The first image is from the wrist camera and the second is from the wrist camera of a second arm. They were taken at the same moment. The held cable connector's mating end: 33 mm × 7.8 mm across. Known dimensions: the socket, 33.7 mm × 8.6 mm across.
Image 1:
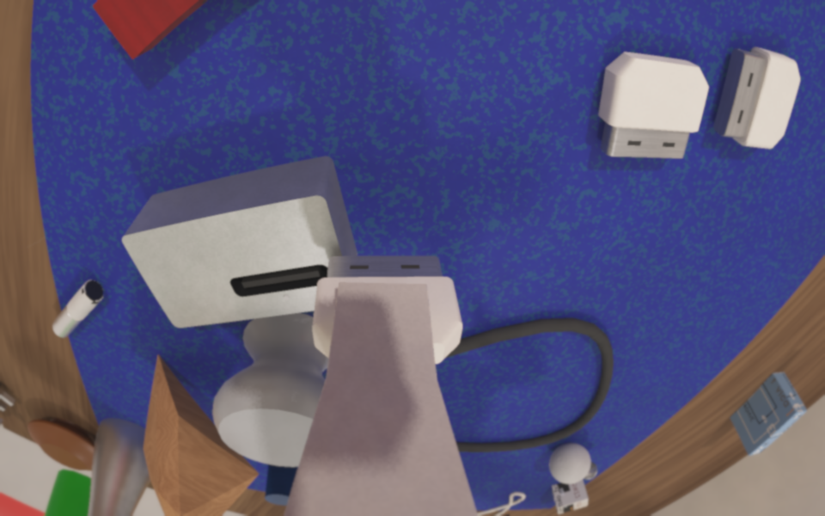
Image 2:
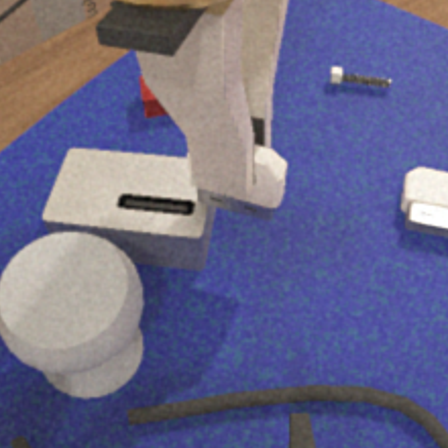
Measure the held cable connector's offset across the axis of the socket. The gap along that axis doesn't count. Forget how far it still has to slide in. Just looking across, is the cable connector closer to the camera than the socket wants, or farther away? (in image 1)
closer
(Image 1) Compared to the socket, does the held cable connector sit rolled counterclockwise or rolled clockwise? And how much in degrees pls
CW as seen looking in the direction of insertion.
clockwise, 11°
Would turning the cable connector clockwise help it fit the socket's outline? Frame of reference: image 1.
No.
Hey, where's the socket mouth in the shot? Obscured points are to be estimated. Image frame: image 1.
(279, 281)
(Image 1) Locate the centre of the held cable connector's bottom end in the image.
(384, 265)
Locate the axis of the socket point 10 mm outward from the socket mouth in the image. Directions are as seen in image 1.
(274, 303)
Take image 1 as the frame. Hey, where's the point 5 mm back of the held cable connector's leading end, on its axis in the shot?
(384, 276)
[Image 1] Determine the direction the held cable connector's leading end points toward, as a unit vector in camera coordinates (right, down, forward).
[-0.08, -0.63, 0.77]
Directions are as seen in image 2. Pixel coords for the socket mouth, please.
(155, 204)
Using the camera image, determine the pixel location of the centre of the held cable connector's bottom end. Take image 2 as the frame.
(236, 205)
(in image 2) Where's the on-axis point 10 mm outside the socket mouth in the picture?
(153, 189)
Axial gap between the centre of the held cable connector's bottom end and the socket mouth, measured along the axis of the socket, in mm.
2.6 mm
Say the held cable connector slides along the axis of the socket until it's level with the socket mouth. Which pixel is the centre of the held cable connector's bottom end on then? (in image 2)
(236, 208)
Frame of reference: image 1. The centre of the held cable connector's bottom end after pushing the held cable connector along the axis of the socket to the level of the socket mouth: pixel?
(383, 260)
